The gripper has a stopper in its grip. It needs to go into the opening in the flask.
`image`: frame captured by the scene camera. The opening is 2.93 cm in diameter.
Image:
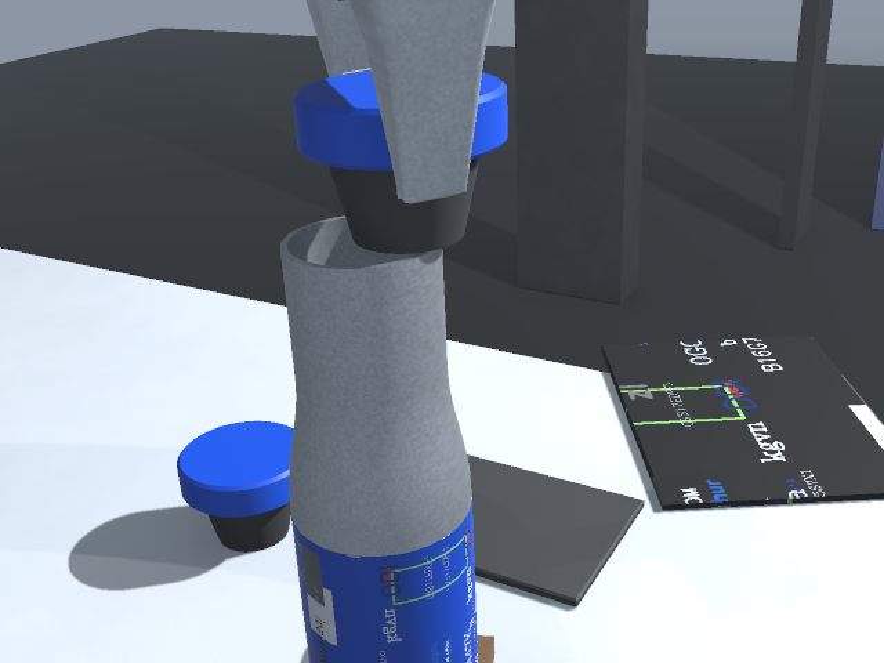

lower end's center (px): (408, 234)
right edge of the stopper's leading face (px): (464, 231)
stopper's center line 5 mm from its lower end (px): (407, 210)
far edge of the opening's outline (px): (360, 216)
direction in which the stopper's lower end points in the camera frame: [0.04, 0.91, 0.41]
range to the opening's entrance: 20.8 cm

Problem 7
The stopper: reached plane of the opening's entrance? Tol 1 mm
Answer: yes
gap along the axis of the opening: 0.6 mm
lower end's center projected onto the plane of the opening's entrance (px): (408, 237)

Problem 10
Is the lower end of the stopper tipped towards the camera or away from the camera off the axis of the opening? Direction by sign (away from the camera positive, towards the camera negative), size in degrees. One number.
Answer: -1

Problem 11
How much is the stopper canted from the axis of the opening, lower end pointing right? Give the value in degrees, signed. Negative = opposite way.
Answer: 0

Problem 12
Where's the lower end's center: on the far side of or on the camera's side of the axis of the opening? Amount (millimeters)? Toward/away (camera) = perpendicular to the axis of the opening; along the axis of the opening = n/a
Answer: camera's side, 0.8 mm

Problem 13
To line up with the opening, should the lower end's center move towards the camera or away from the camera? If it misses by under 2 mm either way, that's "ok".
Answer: ok
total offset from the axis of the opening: 9.5 mm
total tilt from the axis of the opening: 1 degree
